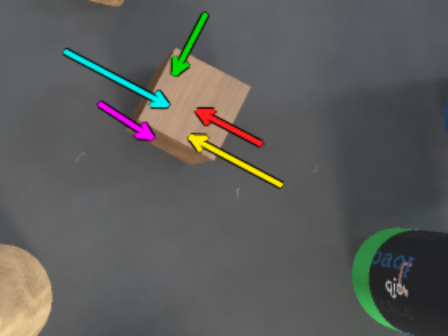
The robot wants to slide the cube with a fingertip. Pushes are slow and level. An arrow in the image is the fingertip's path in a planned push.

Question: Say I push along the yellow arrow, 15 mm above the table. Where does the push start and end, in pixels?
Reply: From (280, 184) to (191, 137)

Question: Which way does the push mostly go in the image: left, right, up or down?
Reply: left

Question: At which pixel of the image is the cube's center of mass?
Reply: (183, 109)

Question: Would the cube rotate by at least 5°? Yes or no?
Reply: Yes
